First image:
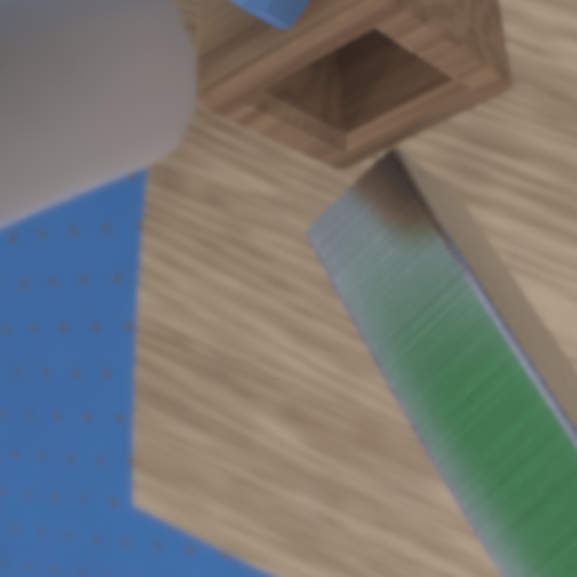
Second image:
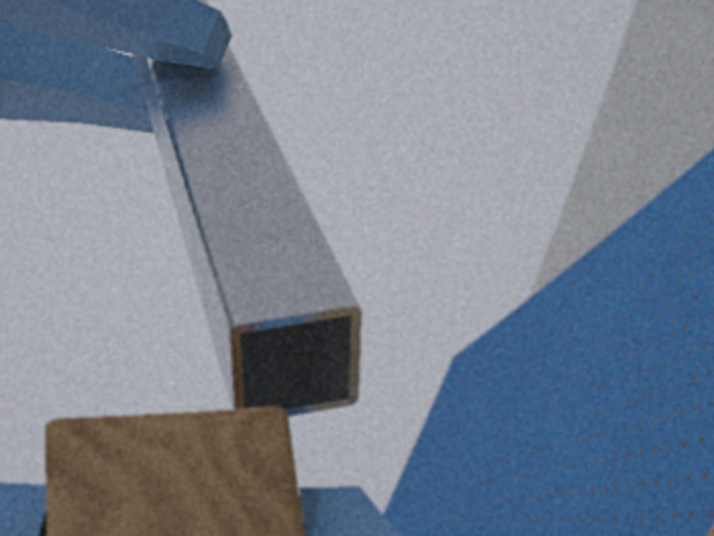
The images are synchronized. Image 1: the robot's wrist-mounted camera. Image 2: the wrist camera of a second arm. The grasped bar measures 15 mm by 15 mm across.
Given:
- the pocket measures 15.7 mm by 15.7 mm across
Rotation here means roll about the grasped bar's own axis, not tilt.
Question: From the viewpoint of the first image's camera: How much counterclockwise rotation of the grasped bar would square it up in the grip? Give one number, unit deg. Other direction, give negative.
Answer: -18
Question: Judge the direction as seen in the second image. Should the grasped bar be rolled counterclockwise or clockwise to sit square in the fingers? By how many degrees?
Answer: 18 degrees counterclockwise
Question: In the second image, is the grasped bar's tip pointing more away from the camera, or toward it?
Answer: toward
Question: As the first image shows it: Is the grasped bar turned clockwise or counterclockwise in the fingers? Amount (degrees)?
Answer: 18 degrees counterclockwise
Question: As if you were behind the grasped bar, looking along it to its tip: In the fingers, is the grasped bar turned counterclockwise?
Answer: yes
